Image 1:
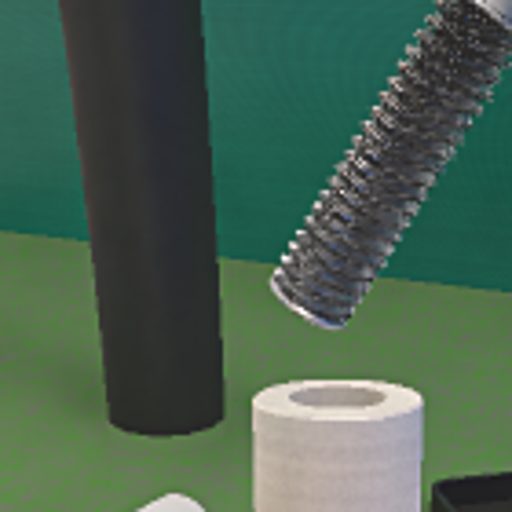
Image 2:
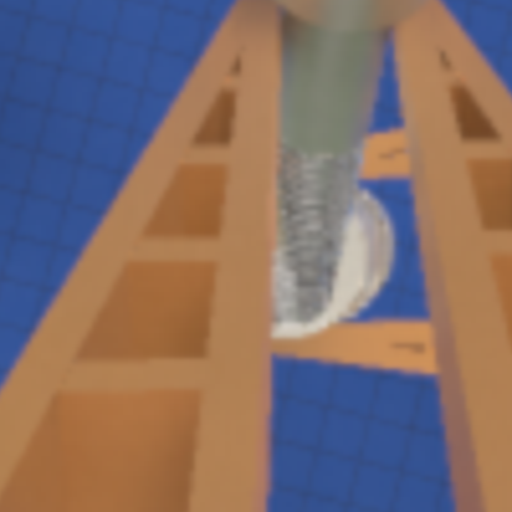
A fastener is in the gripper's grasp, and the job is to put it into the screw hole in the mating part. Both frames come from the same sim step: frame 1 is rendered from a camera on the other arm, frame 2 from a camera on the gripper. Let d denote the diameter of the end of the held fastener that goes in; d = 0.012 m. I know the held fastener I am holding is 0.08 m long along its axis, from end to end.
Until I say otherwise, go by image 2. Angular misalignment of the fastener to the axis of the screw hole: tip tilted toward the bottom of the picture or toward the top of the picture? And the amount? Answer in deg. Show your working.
Tip at (290, 289)
50 mm back along its center line: (328, 69)
If it were straight, that would be at (244, 310)
The difference has a component of 242.7 px toward the top of the picture
At about 9.3 px/mm, that's 242.7 / 9.3 = 26.1 mm
Its rear end leans asin(26.1 / 50) = 31° that way, so its tip points toward the bottom of the picture
So: Down, 31 degrees

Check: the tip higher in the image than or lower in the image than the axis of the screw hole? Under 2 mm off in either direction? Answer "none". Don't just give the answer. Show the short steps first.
Tip at (290, 289), screw hole at (286, 256)
Gap along the axis ≈ 12.6 mm
Pushed straight in, it lands at (298, 285)
Its miss has a component of 29.0 px toward the bottom of the picture
Scale that way ≈ 7.02 px/mm
Offset = 29.0 / 7.02 = 4.1 mm
So: Lower

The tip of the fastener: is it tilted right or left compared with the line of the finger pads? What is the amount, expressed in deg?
Left, 6 degrees

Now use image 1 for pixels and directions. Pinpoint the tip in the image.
(306, 304)

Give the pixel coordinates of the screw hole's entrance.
(338, 396)

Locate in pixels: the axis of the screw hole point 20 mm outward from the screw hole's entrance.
(338, 244)

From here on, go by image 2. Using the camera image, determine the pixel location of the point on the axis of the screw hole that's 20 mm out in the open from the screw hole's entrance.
(271, 259)

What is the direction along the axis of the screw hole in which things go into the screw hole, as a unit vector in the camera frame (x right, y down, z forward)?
[0.08, 0.11, 0.99]

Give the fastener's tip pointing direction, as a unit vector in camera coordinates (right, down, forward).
[-0.10, 0.61, 0.78]

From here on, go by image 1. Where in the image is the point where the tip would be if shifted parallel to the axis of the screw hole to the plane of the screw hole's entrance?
(307, 399)

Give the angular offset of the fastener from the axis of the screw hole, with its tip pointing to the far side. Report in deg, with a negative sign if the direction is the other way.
12

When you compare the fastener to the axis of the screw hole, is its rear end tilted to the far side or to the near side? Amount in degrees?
Near side, 12 degrees
